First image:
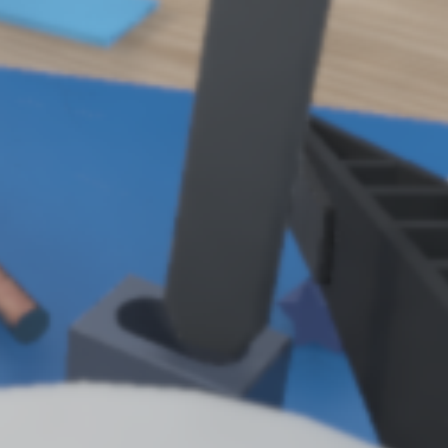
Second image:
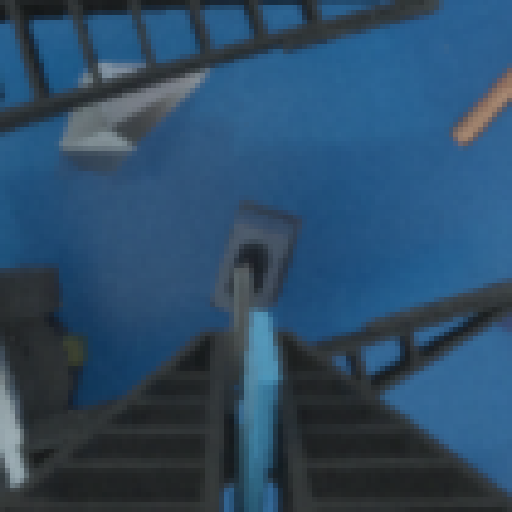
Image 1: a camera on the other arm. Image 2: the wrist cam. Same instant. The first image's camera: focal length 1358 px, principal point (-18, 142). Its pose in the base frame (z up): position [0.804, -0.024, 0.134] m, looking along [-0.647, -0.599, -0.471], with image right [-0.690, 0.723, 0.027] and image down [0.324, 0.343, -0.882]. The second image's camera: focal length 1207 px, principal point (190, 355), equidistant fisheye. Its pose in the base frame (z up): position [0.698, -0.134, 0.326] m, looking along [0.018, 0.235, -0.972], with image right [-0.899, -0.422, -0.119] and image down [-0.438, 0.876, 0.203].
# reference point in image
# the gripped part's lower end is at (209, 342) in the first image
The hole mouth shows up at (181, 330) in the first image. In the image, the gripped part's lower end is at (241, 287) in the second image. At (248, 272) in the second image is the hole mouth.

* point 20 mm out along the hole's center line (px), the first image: (200, 171)
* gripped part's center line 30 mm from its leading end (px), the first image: (254, 85)
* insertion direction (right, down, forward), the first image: [-0.03, 0.88, 0.47]
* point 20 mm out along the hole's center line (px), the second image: (242, 285)
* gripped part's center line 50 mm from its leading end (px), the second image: (244, 332)
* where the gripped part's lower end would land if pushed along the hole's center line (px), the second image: (241, 286)
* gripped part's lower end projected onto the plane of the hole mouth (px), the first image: (209, 345)
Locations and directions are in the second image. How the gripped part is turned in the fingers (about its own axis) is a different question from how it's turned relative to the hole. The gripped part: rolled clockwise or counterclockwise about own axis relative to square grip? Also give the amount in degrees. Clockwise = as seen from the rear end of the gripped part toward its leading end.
clockwise, 6°
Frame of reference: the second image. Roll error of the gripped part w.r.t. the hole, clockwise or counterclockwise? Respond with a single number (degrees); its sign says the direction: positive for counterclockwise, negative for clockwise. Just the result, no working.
12
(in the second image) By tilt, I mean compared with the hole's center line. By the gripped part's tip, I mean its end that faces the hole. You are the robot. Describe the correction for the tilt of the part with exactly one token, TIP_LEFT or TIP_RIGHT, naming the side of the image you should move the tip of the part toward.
TIP_RIGHT
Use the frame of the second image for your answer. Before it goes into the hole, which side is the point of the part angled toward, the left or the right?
It's angled toward the left.
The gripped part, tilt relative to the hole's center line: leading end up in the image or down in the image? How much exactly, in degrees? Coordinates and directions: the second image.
up, 2°
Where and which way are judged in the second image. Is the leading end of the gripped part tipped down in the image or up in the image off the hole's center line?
up
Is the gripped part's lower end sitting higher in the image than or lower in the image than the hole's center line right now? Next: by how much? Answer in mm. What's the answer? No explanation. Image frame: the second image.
lower, 3.4 mm
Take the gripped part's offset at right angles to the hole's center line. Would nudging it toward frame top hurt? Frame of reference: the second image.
No
